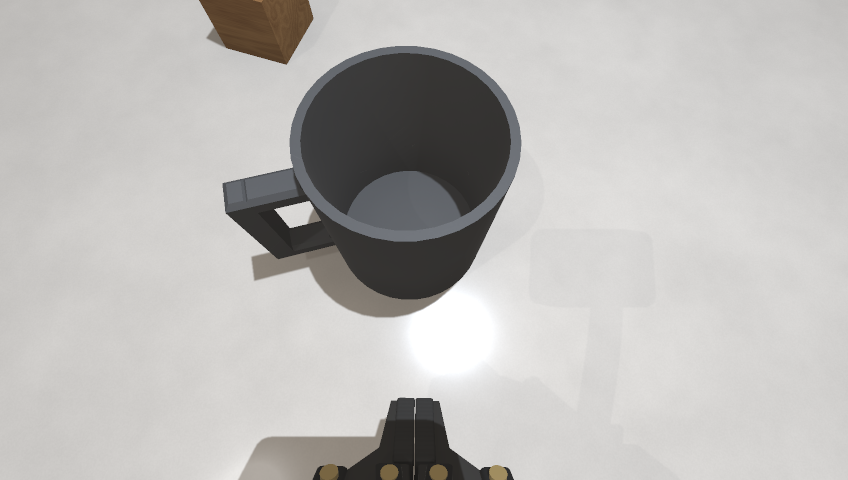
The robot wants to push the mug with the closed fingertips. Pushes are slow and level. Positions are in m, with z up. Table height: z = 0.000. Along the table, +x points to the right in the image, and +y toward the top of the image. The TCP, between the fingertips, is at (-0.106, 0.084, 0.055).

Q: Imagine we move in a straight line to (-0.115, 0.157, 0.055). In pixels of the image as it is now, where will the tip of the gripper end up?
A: (394, 215)

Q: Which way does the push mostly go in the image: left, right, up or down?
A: up

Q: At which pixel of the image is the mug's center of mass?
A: (395, 203)

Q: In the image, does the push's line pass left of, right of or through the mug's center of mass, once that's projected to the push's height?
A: Through it

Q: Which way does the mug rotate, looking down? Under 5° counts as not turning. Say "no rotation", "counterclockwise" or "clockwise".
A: no rotation

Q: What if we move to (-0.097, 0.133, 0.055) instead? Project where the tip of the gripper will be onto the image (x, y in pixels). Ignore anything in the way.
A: (441, 276)

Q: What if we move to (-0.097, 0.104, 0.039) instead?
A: (438, 358)

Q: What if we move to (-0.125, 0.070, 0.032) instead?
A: (364, 452)

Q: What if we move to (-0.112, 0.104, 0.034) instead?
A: (400, 359)

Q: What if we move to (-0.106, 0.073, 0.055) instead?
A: (414, 454)

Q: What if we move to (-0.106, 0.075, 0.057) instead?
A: (414, 450)
